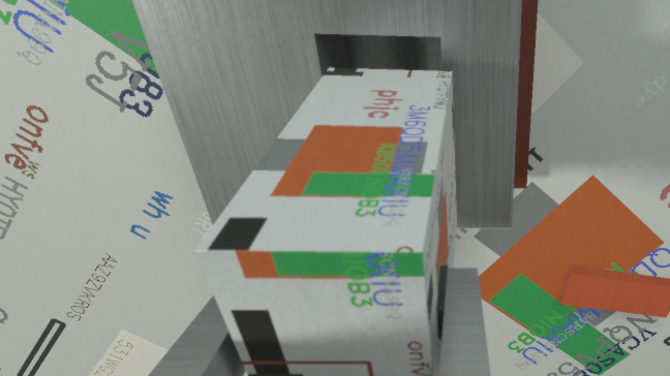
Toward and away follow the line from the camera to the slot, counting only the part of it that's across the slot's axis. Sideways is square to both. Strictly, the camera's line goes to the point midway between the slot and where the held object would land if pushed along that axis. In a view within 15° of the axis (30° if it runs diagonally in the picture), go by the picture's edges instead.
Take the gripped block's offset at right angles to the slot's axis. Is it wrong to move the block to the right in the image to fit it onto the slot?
Yes

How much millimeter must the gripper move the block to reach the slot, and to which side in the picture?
6.1 mm to the left

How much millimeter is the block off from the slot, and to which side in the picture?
6.1 mm to the right

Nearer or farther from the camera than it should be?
farther

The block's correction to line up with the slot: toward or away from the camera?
Toward

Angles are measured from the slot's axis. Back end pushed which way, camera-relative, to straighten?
Toward the camera.

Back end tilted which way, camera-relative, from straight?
Away from the camera.

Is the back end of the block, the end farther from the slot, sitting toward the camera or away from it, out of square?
Away from it
